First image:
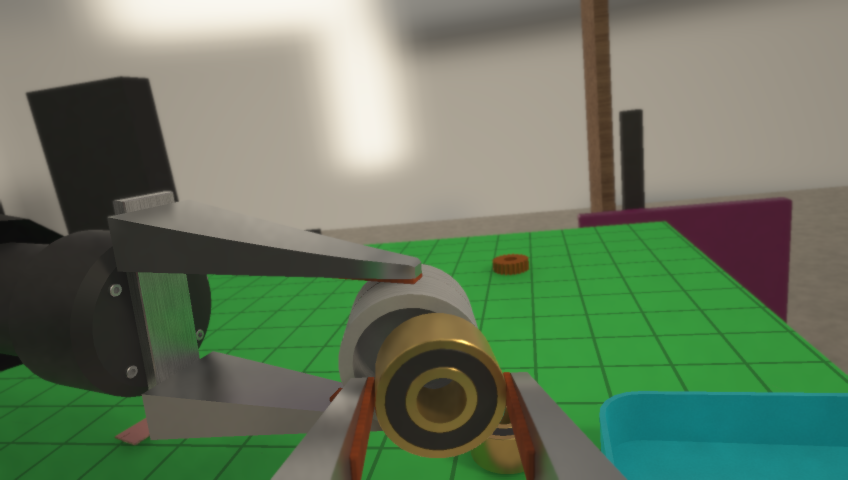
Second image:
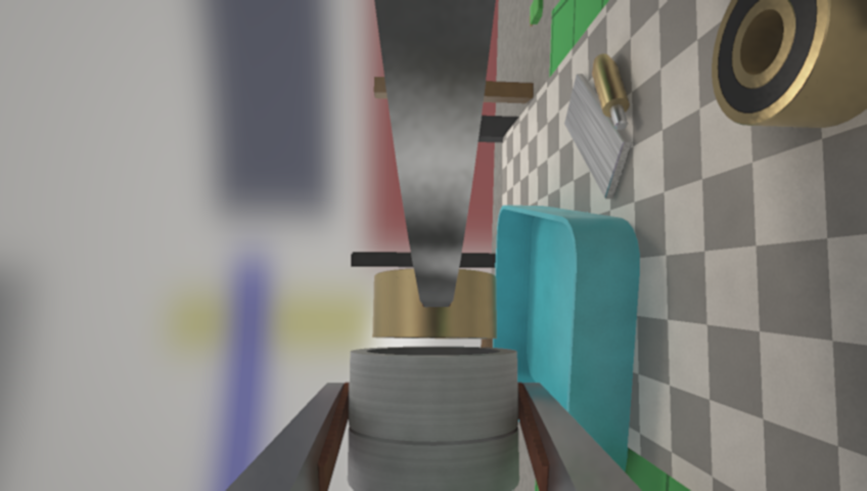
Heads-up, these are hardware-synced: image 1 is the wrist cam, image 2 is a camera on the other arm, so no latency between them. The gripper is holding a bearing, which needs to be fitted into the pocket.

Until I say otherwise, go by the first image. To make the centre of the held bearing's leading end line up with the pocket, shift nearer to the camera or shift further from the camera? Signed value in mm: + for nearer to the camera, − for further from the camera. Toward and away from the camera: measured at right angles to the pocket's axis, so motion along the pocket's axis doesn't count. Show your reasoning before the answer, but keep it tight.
The first image: leading end at x=434, y=368, pocket at x=412, y=363
The second image: leading end at x=434, y=338, pocket at x=433, y=350
Let g be the gap along the axis, d the offset away from the first image's camera, and s the offset to the right in the first image
s ≈ 7.0 mm
In the first image it looks 1.5 mm out along the axis: 0.46 g + 0.89 d - 0.04 s = 1.5
In the second image it looks 3.7 mm out along the axis: 1.0 g + 0.06 s = 3.7
Solving: g = 3.3 mm, d = 0.3 mm
Final answer: 0.3
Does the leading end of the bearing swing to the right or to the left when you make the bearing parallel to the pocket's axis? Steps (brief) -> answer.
Leading end at x=434, y=368
10 mm back along its center line: x=438, y=385
If it were straight, that would be at x=436, y=385
The difference has a component of 1.8 px to the right
At about 3.43 px/mm, that's 1.8 / 3.43 = 0.5 mm
Its rear end leans asin(0.5 / 10) = 3° that way, so its leading end points to the left
Final answer: right
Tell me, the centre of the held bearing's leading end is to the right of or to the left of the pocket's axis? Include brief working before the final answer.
Leading end at x=434, y=368, pocket at x=412, y=363
Gap along the axis ≈ 3.2 mm
Pushed straight in, it lands at x=434, y=363
Its miss has a component of 22.3 px to the right
Scale that way ≈ 3.16 px/mm
Offset = 22.3 / 3.16 = 7.1 mm
Final answer: right
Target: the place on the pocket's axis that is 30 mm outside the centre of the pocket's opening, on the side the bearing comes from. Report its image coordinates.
x=412, y=418
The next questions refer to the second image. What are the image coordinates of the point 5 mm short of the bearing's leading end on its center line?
x=434, y=321
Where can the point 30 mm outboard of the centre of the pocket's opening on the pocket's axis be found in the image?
x=433, y=245
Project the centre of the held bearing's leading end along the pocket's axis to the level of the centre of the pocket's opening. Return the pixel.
x=434, y=349
